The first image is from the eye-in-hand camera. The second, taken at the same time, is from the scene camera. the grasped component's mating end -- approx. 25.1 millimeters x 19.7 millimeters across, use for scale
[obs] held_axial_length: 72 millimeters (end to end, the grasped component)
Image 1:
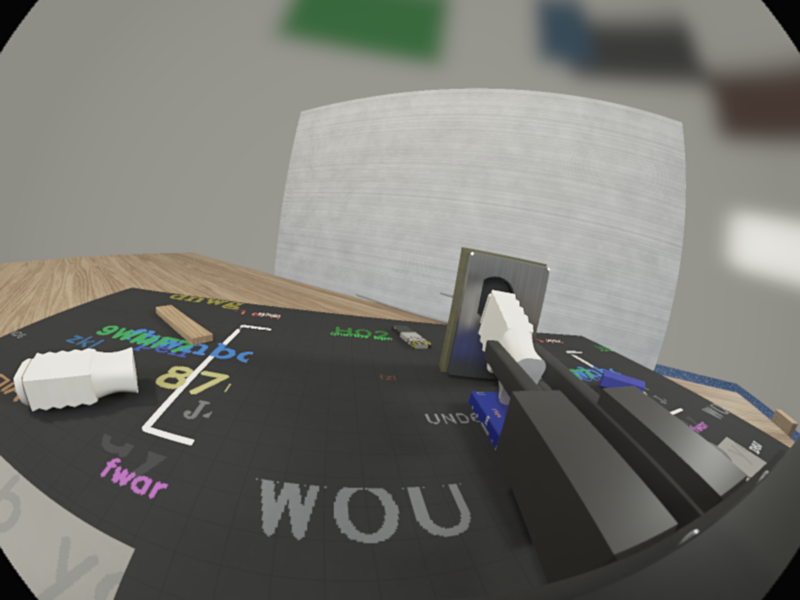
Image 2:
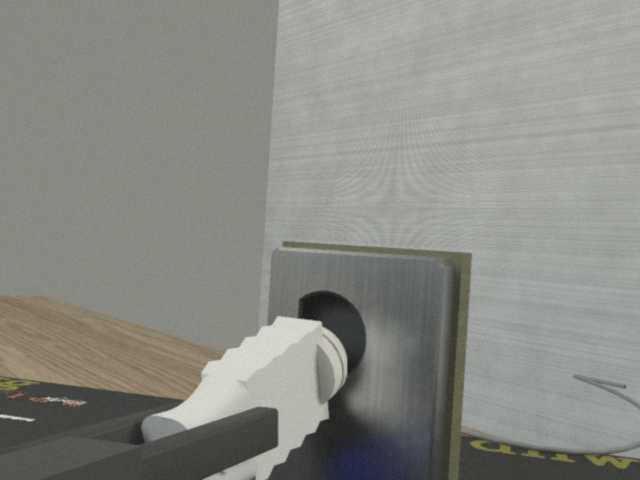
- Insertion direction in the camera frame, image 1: [0.01, -0.19, 0.98]
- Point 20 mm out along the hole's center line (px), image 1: [503, 304]
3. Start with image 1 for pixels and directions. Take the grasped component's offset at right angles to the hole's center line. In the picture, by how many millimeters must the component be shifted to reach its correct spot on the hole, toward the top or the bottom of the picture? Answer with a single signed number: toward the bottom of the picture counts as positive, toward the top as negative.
-5.6 mm
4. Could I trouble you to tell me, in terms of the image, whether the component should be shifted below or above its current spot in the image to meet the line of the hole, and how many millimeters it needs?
Above, 5.6 mm
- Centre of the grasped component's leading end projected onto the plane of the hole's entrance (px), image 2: [322, 355]
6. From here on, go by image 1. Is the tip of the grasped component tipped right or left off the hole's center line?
Right
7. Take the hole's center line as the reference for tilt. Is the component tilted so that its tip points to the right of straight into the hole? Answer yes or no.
yes
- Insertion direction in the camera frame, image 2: [0.45, 0.03, 0.89]
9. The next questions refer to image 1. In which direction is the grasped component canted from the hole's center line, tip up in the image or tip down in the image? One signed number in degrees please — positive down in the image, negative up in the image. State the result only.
-17
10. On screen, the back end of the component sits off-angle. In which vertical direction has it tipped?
Down
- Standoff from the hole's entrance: 3.7 mm
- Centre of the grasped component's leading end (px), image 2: [316, 356]
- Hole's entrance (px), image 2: [323, 337]
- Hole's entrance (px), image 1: [494, 298]
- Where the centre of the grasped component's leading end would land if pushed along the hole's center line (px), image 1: [492, 306]
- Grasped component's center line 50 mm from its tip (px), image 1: [511, 354]
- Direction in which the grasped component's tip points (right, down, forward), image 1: [0.08, -0.46, 0.88]
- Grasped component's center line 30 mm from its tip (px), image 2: [266, 397]
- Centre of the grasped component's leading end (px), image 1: [493, 308]
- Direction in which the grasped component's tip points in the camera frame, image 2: [0.47, -0.26, 0.84]
